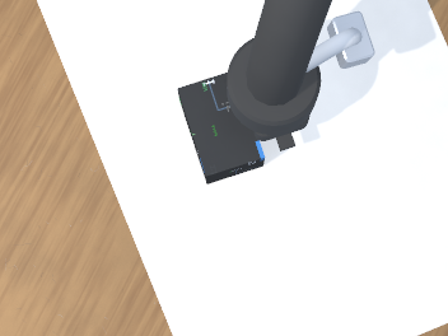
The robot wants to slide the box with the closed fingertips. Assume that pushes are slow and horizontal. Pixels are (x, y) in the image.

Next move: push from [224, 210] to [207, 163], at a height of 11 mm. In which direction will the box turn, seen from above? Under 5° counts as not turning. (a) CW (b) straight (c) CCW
a
